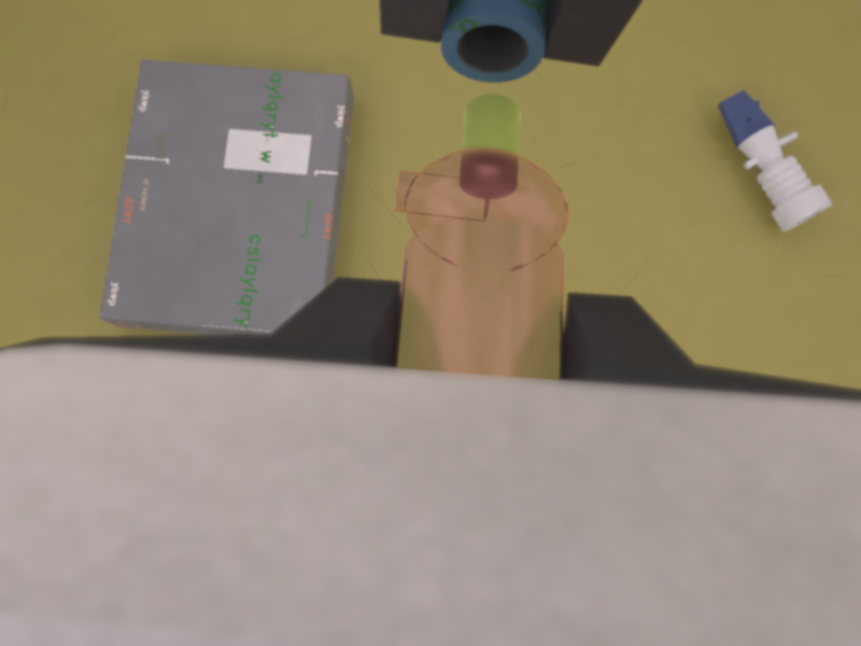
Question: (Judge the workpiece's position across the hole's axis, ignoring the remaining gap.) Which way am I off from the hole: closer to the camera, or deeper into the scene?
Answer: Deeper into the scene.
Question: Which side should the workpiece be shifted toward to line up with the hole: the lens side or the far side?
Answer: the lens side
